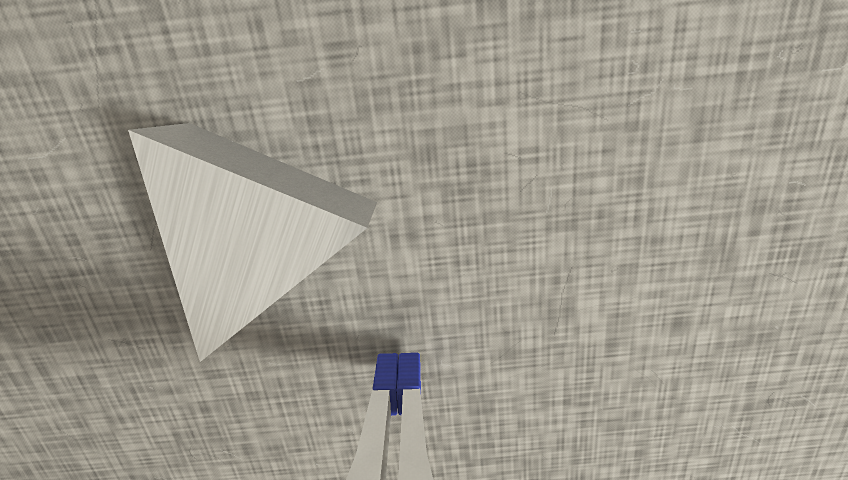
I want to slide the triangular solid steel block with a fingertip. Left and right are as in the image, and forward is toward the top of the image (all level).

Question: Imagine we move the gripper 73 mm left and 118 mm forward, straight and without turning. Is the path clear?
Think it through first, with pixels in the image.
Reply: Path of the gripper's tip: (399, 365) to (134, 31)
Height above the table: 8 mm to 8 mm
After 46 mm, a finger hits the triangular solid steel block at (305, 263).
Answer: No

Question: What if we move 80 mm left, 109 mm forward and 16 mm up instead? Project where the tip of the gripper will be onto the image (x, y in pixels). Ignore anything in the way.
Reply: (75, 58)

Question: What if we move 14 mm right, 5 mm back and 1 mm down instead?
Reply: (433, 375)
